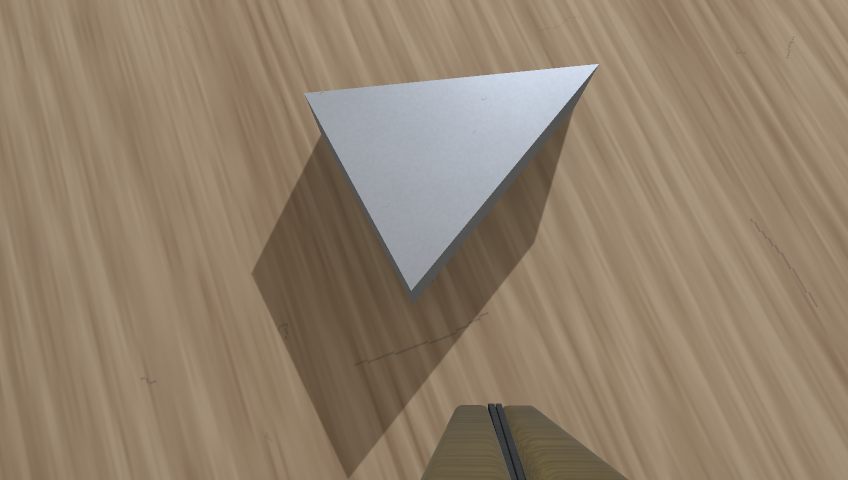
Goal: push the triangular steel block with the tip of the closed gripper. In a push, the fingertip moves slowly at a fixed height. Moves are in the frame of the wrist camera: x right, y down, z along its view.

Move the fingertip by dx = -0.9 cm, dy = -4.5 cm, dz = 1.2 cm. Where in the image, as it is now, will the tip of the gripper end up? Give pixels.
[448, 199]

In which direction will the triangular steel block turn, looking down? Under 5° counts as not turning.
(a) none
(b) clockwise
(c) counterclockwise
b
